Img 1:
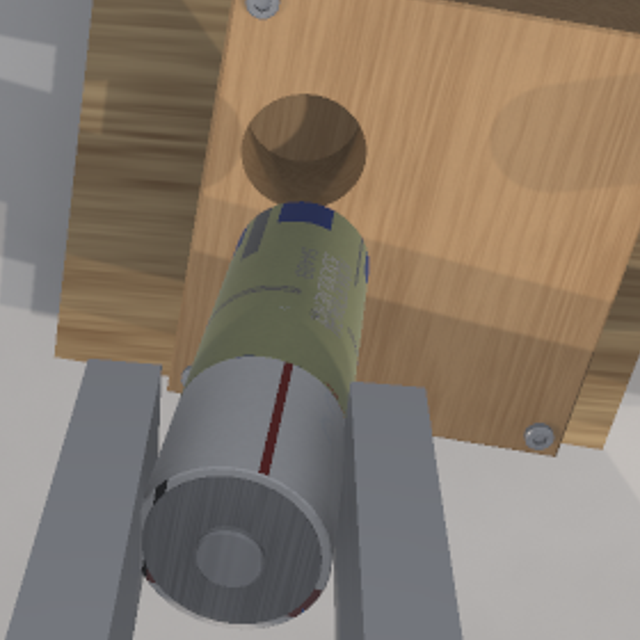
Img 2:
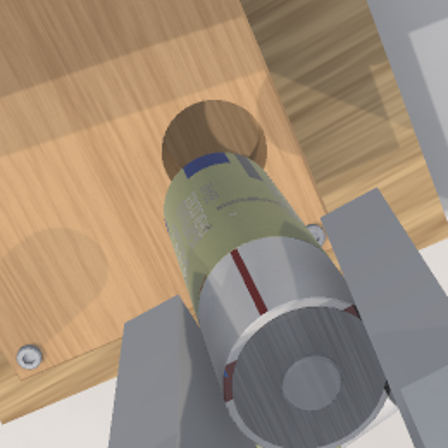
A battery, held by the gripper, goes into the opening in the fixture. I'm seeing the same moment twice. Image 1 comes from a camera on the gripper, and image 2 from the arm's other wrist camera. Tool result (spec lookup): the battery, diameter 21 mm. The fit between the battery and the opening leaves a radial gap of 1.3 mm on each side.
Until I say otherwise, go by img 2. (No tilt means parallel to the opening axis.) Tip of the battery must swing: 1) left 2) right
2
